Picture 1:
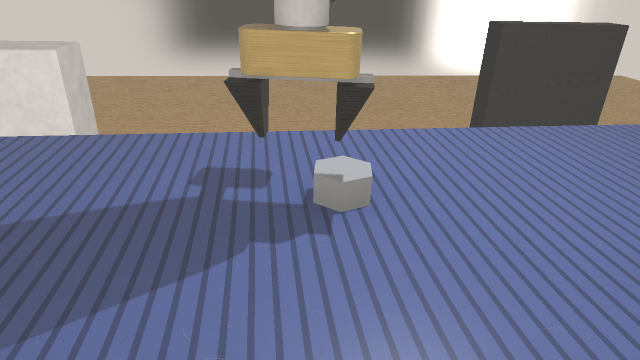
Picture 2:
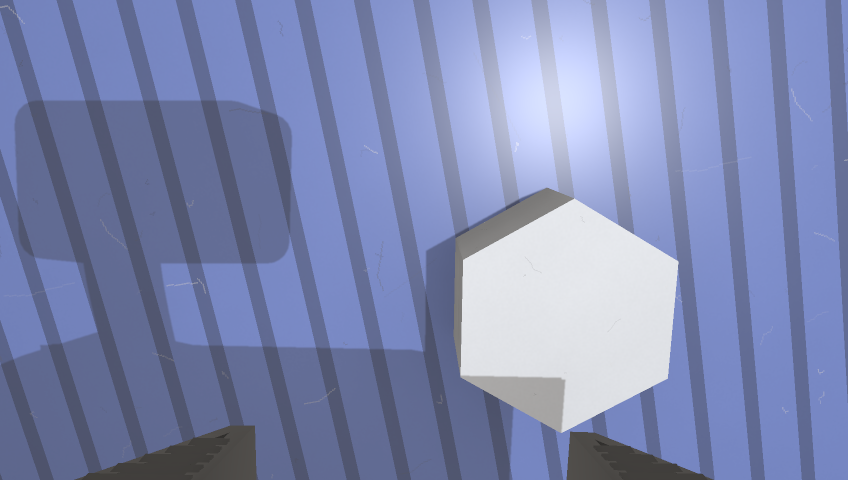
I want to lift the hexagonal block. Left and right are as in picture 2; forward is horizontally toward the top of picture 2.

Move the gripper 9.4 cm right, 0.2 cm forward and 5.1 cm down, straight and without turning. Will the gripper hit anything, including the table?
Yes
